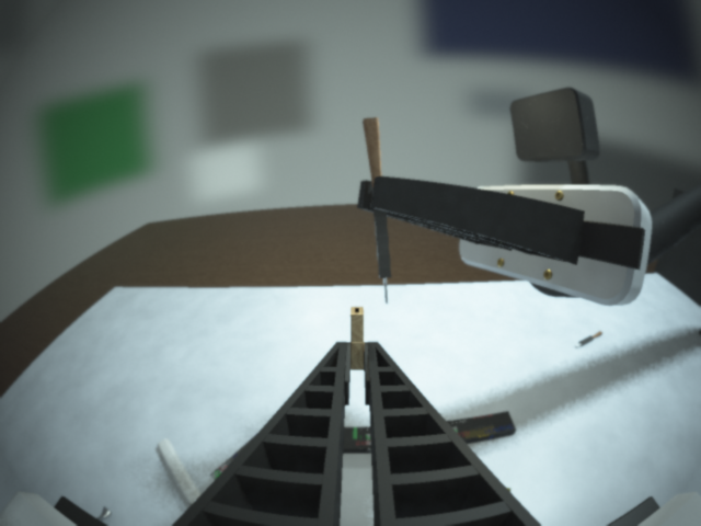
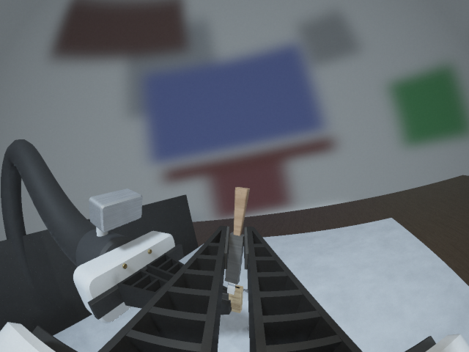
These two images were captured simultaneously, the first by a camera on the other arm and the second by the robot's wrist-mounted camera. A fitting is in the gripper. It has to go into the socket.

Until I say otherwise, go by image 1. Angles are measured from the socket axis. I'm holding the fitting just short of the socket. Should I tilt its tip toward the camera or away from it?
Away from the camera.
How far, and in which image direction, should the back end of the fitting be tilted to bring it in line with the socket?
5° to the right
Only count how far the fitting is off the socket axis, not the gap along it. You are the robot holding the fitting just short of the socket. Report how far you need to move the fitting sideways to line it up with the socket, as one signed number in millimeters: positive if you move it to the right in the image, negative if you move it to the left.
-11.1 mm
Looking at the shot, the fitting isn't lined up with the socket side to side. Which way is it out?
Right
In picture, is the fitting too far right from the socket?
Yes
